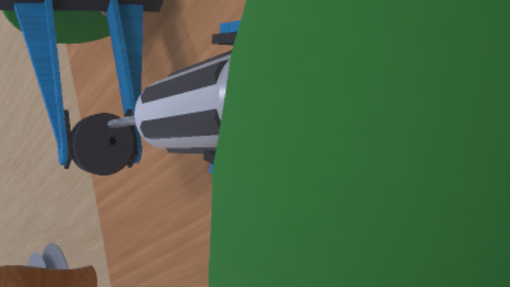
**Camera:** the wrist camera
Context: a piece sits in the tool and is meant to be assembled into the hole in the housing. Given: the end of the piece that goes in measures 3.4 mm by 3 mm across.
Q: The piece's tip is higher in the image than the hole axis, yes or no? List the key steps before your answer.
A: Tip at [111, 124], hole at [113, 141]
Gap along the axis ≈ 14.5 mm
Pushed straight in, it lands at [104, 125]
Its miss has a component of 16.1 px toward the top of the picture
Scale that way ≈ 2.3 px/mm
Offset = 16.1 / 2.3 = 7.0 mm
Final answer: yes
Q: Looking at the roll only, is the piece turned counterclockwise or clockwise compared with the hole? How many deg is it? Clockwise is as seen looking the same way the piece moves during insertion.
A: Unclear from this view: somewhere between 3 degrees counterclockwise and 42 degrees counterclockwise. I'd look again from closer, or from another side.
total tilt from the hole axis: 1 degree
